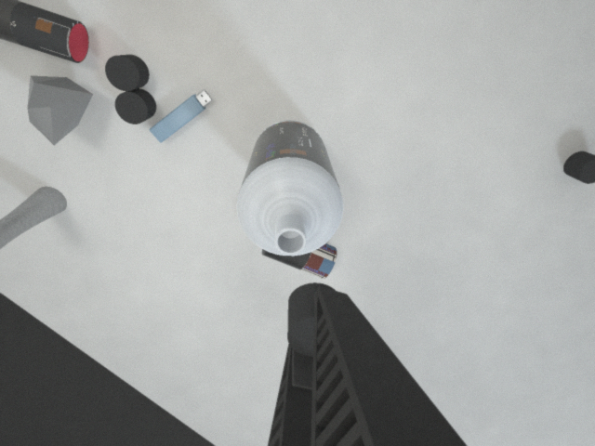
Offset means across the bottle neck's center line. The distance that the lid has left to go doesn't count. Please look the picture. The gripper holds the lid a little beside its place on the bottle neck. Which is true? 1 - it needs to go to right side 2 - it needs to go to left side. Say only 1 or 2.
2
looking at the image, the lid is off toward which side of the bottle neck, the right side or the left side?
the right side
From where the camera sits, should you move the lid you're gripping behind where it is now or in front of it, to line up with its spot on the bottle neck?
In front
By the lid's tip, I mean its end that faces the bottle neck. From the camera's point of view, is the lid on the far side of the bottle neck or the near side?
The far side
